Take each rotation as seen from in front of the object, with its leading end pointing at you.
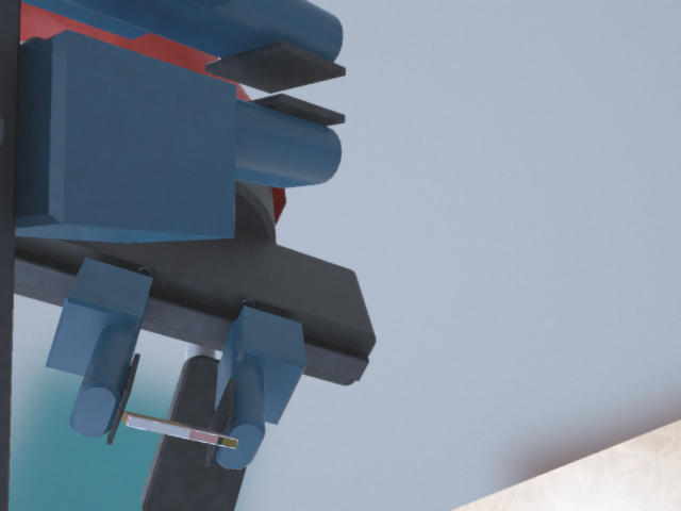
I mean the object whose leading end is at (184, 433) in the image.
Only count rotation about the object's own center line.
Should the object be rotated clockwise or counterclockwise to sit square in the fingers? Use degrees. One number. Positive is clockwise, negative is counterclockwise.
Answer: 1
